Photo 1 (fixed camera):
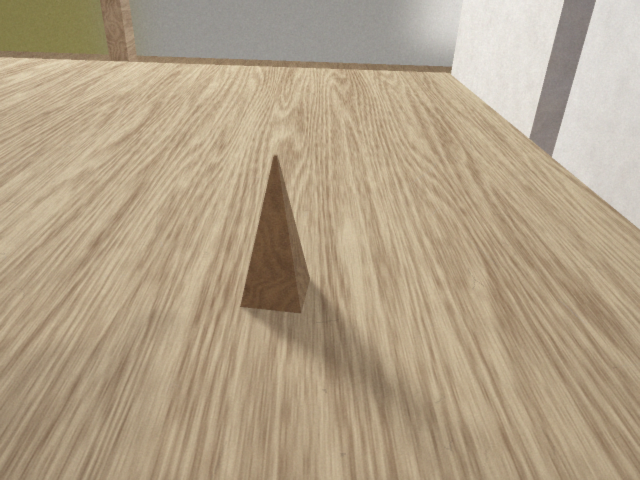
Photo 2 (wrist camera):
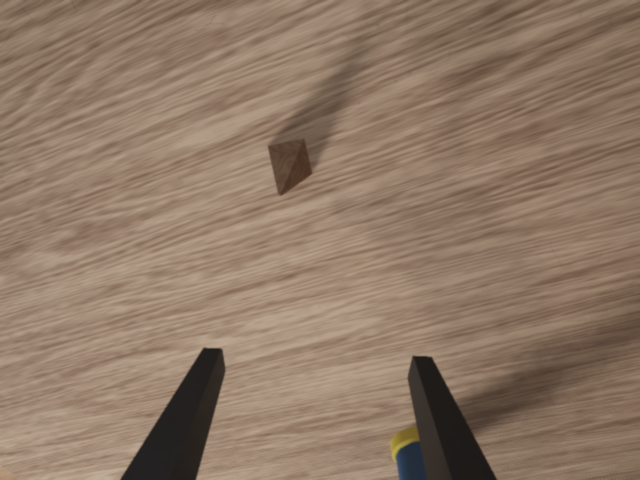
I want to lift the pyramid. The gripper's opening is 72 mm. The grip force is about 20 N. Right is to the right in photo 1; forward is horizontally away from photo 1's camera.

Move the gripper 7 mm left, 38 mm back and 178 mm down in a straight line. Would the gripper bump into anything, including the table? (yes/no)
no
